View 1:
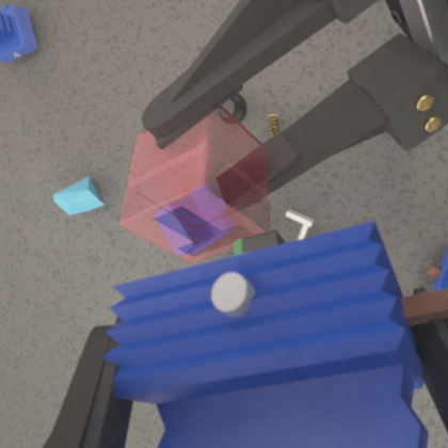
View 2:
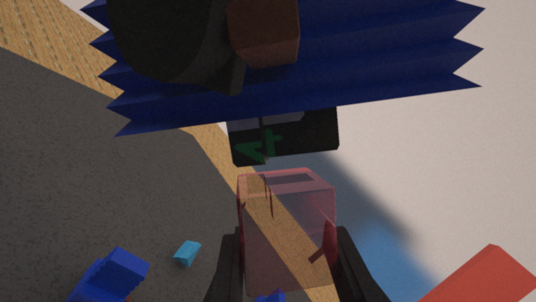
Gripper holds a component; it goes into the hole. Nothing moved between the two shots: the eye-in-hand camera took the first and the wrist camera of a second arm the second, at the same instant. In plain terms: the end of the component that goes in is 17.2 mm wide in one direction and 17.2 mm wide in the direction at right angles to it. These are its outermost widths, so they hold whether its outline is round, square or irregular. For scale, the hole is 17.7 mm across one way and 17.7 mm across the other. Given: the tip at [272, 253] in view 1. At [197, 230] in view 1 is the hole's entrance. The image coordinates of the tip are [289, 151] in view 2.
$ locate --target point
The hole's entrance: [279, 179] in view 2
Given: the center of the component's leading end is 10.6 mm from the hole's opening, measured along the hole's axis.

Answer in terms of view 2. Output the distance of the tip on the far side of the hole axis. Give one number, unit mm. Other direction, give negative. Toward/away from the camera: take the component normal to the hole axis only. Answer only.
-17.9

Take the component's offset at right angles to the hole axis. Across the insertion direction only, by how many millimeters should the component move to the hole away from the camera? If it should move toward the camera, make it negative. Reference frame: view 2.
+17.9 mm

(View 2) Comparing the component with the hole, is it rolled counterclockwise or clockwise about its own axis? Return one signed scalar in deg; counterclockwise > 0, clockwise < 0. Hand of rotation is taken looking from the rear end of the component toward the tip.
-13

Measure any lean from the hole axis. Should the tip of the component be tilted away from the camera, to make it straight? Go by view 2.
No

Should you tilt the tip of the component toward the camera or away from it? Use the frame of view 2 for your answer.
toward

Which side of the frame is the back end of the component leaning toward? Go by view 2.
Left
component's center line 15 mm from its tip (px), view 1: [282, 343]
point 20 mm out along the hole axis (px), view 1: [190, 328]
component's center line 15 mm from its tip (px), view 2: [279, 68]
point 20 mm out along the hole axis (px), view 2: [273, 106]
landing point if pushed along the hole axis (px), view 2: [292, 205]
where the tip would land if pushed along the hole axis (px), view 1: [269, 202]
